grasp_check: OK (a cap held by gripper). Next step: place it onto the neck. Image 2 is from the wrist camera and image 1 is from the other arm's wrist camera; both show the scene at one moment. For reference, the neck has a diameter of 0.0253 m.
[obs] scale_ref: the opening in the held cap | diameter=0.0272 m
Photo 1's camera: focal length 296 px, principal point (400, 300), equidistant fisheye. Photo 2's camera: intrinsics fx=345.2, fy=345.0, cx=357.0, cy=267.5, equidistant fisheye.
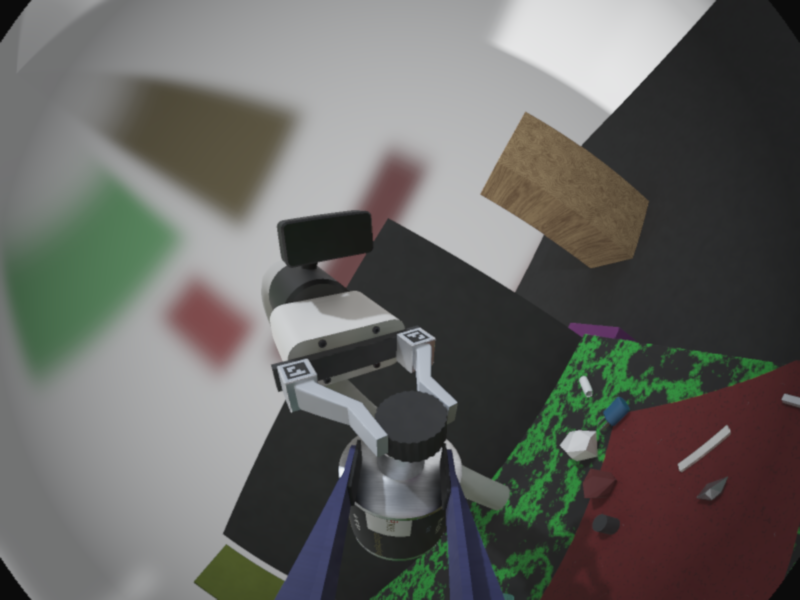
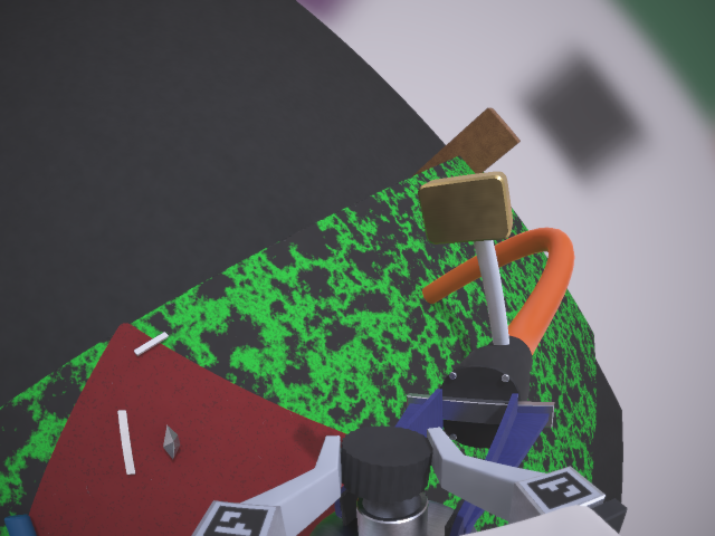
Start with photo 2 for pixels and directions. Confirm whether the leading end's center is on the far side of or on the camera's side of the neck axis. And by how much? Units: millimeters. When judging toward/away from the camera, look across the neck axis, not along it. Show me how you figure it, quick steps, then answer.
Photo 2: leading end at (384, 477), neck at (392, 500)
Photo 1: leading end at (412, 435), neck at (401, 439)
Let g be the gap along the axis, d the offset away from photo 2's camera, and s the offset to the right in photo 2
s ≈ -2.5 mm
In photo 2 it looks 8.9 mm out along the axis: 0.8 g + 0.6 d + 0.01 s = 8.9
In photo 1 it looks 2.1 mm out along the axis: 0.66 g - 0.66 d - 0.37 s = 2.1
Solving: g = 7.1 mm, d = 5.4 mm
Answer: far side, 5.4 mm

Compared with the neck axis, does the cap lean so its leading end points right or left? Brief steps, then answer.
Leading end at (384, 477)
10 mm back along its center line: (386, 454)
If it were straight, that would be at (383, 454)
The difference has a component of 3.3 px right
At about 2.88 px/mm, that's 3.3 / 2.88 = 1.1 mm
Its tail end leans asin(1.1 / 10) = 6° that way, so its leading end points left
Answer: left
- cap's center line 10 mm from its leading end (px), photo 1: (411, 421)
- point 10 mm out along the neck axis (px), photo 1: (402, 425)
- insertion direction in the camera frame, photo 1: [-0.02, 0.93, 0.37]
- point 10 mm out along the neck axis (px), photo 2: (391, 478)
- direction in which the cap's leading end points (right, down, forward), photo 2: [-0.06, 1.00, -0.03]
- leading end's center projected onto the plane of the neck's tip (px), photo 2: (384, 492)
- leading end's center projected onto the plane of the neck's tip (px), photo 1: (411, 444)

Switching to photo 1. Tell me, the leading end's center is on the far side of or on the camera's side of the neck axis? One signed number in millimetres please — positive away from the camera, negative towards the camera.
-3.3

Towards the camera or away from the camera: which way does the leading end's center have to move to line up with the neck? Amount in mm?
away, 3.3 mm
